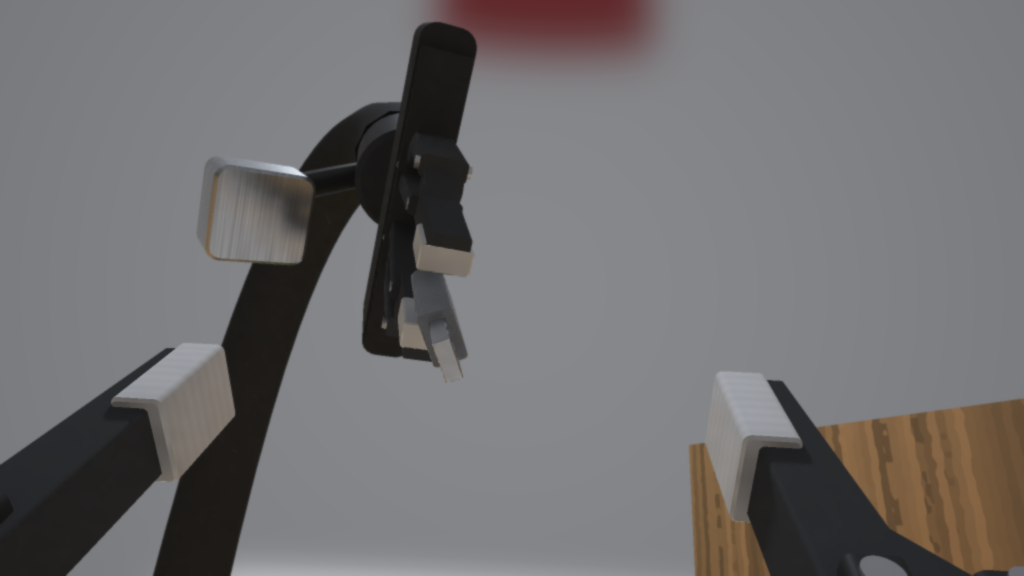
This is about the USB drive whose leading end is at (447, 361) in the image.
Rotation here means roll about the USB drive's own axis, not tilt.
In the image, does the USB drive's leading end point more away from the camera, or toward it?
Toward
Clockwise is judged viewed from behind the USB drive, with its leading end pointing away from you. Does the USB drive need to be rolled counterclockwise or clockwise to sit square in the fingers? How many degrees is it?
Counterclockwise, 29°
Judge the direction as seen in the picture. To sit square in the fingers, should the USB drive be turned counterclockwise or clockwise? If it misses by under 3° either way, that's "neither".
Clockwise
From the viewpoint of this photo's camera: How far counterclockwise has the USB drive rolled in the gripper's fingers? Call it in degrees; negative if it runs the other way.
29
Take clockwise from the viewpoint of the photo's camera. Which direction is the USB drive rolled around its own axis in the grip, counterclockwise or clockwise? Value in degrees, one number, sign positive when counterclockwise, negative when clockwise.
29
